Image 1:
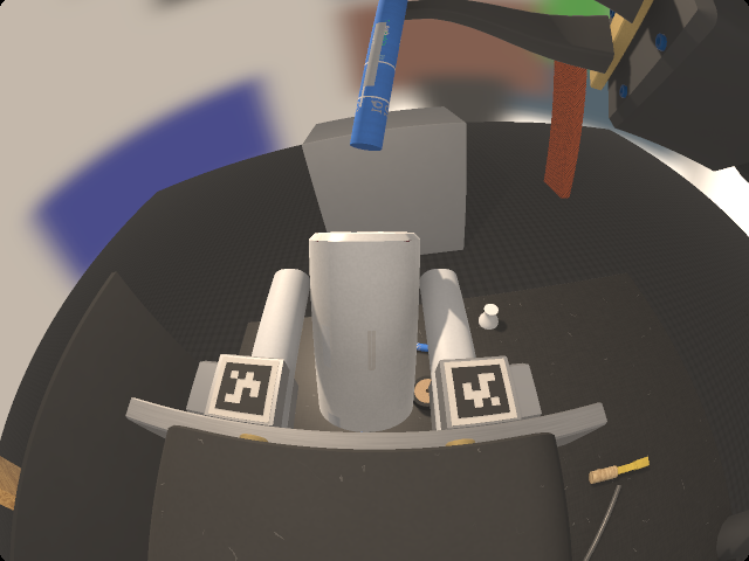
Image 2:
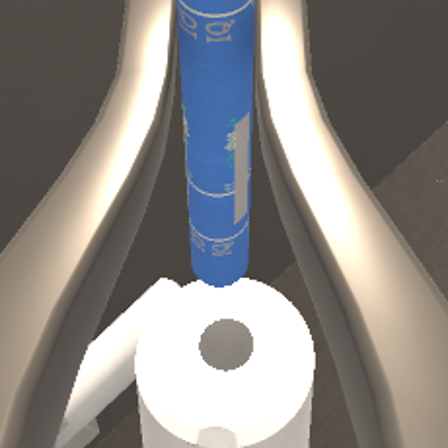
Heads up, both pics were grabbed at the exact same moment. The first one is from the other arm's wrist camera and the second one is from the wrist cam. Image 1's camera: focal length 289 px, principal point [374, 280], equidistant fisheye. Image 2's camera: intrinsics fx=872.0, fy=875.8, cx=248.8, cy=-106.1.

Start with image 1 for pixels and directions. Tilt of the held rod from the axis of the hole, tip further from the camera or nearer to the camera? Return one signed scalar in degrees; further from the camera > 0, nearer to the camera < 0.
4.0
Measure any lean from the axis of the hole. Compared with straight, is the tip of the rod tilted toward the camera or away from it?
The tip is tilted 4.0° away from the camera.
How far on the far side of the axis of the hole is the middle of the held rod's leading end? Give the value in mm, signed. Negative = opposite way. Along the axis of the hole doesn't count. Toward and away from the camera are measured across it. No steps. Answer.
-1.6
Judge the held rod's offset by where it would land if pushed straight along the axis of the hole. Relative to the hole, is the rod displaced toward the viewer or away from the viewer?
Toward the viewer
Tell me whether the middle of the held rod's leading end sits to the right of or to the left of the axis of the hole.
right
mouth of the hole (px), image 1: [362, 232]
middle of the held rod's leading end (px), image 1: [365, 147]
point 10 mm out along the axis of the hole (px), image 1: [362, 200]
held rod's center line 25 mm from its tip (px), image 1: [378, 77]
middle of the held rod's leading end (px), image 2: [219, 259]
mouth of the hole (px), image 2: [226, 344]
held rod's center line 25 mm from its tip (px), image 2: [218, 179]
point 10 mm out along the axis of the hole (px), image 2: [226, 311]
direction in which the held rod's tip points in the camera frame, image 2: [-0.01, 0.77, 0.64]
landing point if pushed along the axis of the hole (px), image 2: [221, 352]
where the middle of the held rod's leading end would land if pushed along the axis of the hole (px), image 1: [365, 232]
